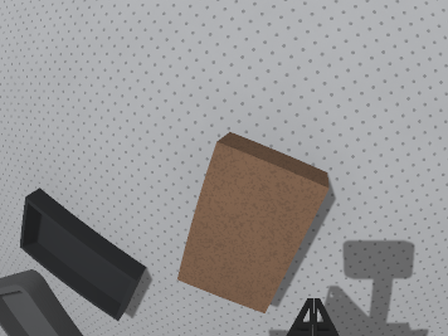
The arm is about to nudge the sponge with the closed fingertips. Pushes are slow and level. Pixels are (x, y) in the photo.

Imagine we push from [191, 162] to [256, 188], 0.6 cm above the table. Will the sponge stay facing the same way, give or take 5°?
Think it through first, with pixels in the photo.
In the photo, it goes mostly right.
The center of mass is at [247, 228]. Projected to the push's height, it's at [249, 222].
The push's line passes above the center of mass.
Pushing right, above the center of mass, turns it clockwise.
Answer: No.
